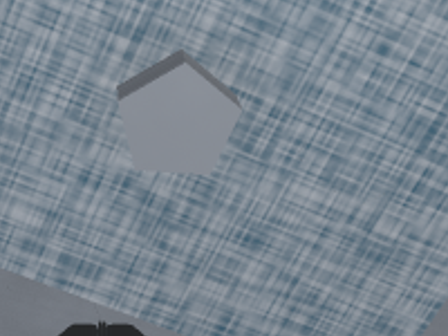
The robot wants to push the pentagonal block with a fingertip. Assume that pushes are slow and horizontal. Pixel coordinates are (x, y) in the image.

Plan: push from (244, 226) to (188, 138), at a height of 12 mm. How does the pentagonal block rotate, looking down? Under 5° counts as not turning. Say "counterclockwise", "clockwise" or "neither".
neither

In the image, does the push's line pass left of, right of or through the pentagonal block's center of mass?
Through it

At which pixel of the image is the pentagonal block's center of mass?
(176, 116)

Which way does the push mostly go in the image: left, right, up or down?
up
